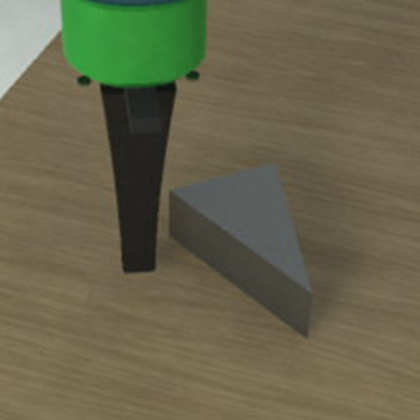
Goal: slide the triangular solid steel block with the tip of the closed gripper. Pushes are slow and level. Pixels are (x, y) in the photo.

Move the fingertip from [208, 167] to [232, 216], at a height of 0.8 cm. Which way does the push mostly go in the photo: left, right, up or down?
down

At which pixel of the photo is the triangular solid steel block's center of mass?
[249, 236]

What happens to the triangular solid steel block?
It slides along with almost no turn.
